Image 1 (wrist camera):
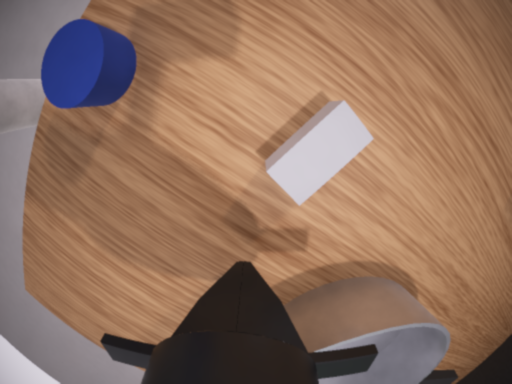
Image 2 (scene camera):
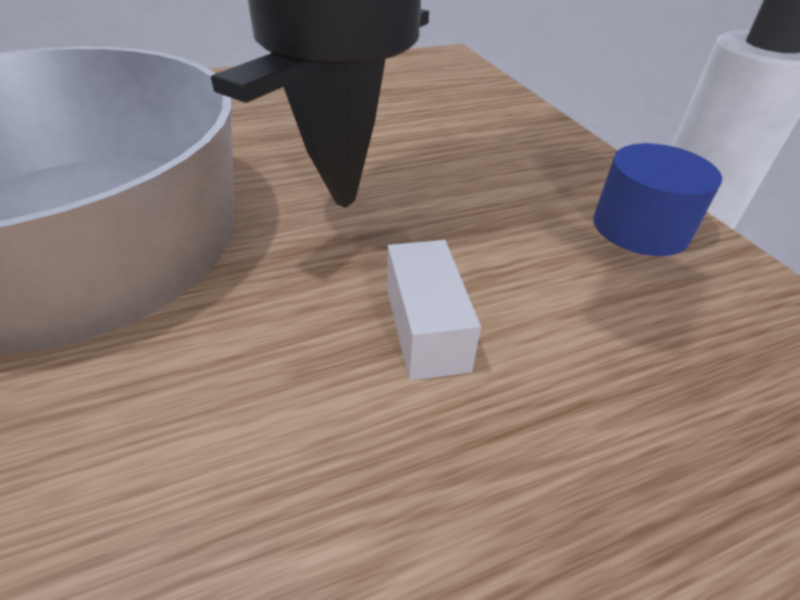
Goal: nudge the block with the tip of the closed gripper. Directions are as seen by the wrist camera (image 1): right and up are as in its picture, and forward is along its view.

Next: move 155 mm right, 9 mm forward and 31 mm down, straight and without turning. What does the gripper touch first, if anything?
The pan
